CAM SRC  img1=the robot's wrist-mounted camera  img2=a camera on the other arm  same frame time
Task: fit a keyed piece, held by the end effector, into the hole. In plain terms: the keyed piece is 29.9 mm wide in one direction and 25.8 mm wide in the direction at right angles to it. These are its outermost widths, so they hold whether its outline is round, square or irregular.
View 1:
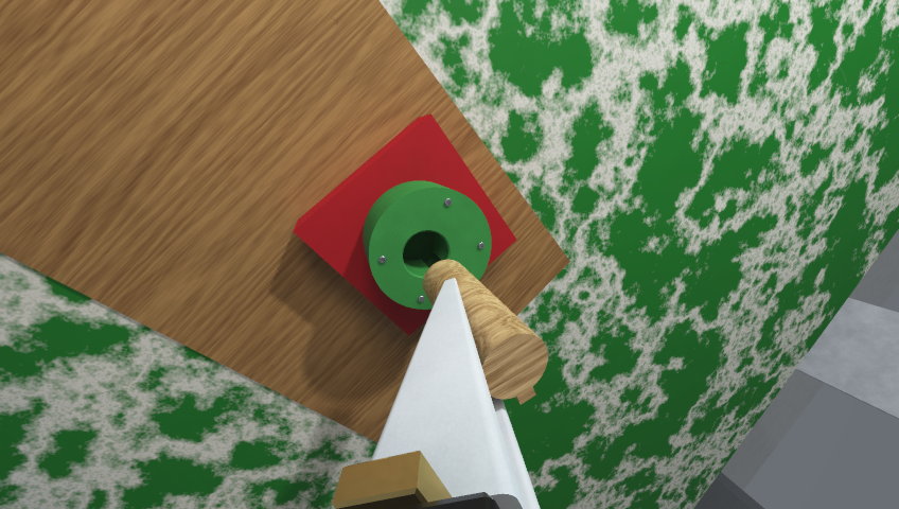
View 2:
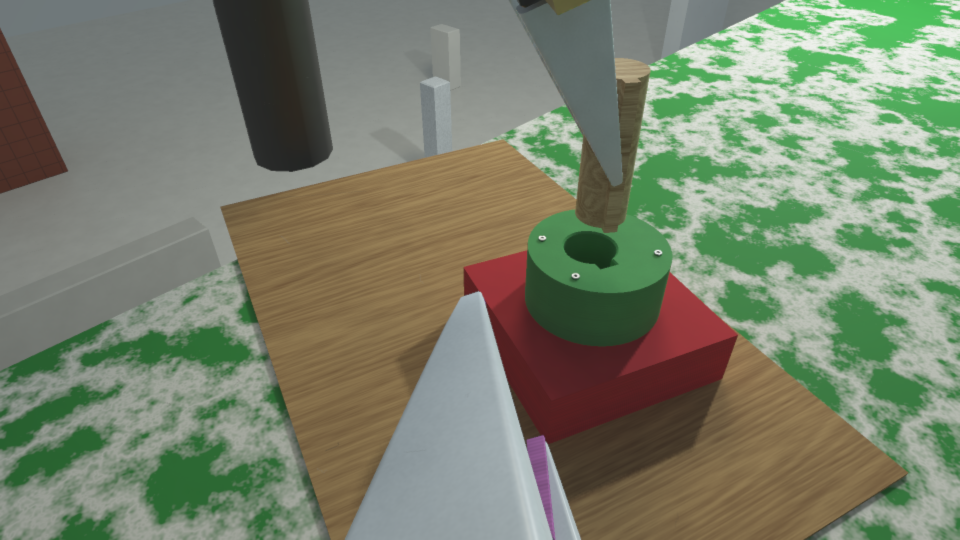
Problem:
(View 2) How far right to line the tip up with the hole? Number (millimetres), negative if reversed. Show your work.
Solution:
Tip at (600, 213), hole at (590, 246)
Gap along the axis ≈ 26.5 mm
Pushed straight in, it lands at (594, 255)
Its miss has a component of 5.6 px right
Scale that way ≈ 1.87 px/mm
Offset = 5.6 / 1.87 = 3.0 mm
=> -3.0
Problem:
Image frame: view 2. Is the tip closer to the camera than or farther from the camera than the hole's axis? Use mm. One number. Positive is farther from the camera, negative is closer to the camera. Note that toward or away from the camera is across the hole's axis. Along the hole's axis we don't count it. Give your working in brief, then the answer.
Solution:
View 2: tip at (600, 213), hole at (590, 246)
View 1: tip at (445, 281), hole at (426, 254)
Let g be the gap along the axis, d the offset away from view 2's camera, and s the offset to the right in view 2
s ≈ 3.0 mm
In view 2 it looks 17.3 mm out along the axis: 0.81 g + 0.58 d = 17.3
In view 1 it looks 17.9 mm out along the axis: 0.41 g - 0.75 d + 0.53 s = 17.9
Solving: g = 26.5 mm, d = -7.2 mm
=> -7.2
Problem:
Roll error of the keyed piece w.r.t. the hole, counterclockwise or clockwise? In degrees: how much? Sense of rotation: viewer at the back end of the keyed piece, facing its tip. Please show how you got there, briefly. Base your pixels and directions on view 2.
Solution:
Across its tip, its midline runs from (576, 215) to (624, 211)
Matched to the hole, that would run from (578, 219) to (621, 208)
So it's rolled about 15° clockwise
=> 15° clockwise
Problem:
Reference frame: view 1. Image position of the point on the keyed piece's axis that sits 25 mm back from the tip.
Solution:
(461, 301)
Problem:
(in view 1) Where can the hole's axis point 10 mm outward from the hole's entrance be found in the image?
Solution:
(431, 260)
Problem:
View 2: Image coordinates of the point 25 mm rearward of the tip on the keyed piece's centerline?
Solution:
(606, 170)
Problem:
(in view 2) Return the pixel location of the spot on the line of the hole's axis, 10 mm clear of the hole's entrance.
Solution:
(592, 231)
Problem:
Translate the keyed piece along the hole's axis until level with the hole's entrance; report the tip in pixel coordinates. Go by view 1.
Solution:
(431, 265)
